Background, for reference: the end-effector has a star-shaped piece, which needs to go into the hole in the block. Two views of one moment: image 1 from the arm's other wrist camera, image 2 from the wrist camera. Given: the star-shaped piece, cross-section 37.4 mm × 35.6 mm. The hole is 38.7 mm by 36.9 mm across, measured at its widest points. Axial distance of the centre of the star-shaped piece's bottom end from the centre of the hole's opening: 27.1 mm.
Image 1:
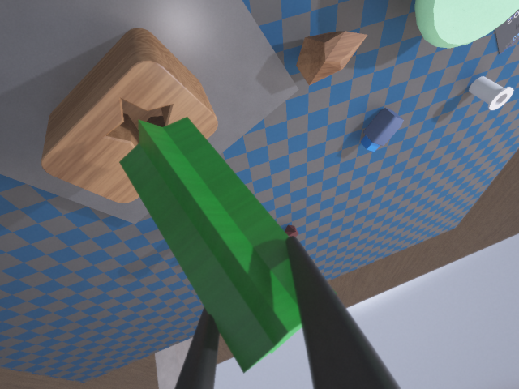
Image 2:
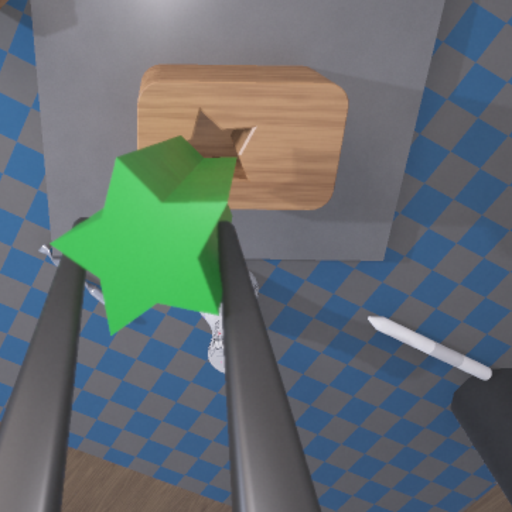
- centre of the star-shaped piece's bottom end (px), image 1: (159,146)
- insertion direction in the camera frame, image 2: [0.01, -0.43, 0.90]
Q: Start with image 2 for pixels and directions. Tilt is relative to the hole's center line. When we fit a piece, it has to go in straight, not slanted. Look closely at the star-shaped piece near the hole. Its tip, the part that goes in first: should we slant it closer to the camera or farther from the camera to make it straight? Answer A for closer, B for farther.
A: A
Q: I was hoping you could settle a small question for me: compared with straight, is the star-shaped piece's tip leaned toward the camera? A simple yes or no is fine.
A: No
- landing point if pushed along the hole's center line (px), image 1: (153,115)
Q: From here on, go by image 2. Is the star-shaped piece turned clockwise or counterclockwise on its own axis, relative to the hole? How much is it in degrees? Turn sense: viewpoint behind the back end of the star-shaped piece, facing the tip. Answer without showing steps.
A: 0.7° clockwise
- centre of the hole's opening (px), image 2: (212,154)
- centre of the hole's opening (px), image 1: (145,130)
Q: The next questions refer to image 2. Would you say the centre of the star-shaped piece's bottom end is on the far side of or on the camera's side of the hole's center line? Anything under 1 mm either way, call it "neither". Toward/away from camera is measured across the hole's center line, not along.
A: neither
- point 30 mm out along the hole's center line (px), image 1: (151,165)
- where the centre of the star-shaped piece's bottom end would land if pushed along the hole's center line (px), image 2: (190,160)
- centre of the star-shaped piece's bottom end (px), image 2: (193,183)
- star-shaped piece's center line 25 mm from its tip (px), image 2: (186,193)
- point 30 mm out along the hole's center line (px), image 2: (220,180)
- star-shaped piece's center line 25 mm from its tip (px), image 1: (184,180)
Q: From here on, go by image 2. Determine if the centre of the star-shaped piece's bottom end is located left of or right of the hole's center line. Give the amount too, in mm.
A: 10 mm left
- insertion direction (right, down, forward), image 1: [-0.34, -0.71, 0.61]
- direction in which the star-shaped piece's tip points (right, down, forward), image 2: [0.18, -0.19, 0.97]
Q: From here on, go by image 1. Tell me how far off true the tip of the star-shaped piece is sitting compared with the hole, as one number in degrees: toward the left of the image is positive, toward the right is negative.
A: 16.5°
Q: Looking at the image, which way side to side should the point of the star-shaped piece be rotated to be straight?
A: Right
